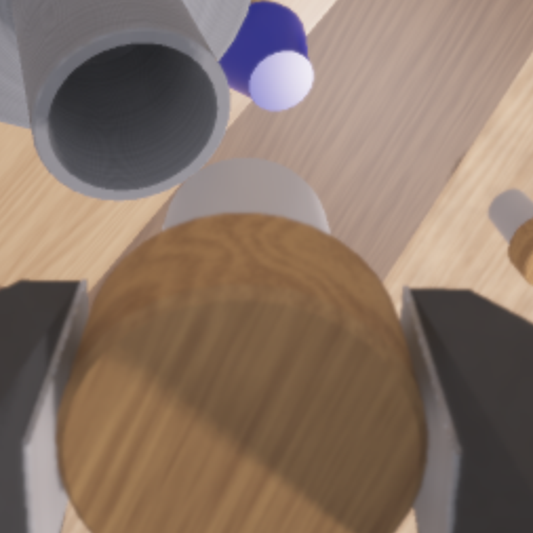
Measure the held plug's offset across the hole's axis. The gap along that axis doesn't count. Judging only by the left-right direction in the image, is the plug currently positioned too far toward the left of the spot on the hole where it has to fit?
No

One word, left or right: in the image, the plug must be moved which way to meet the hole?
left

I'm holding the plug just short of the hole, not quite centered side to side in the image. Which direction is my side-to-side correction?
Leftward.

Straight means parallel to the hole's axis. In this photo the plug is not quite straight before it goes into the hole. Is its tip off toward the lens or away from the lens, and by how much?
Away from the lens, 17°

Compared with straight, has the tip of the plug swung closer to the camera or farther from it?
farther

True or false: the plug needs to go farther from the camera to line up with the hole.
False

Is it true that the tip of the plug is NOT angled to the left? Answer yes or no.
yes

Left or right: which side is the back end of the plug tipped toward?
Left

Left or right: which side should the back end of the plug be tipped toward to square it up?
Right
